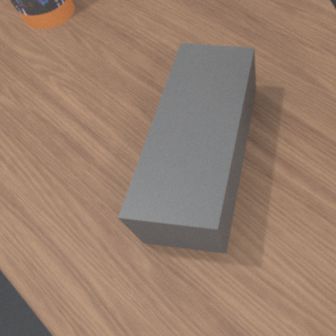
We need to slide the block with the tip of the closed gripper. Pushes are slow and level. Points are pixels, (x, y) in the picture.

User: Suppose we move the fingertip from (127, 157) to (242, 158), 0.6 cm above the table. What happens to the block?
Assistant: It slides, and turns counterclockwise by about 30° (seen from above).
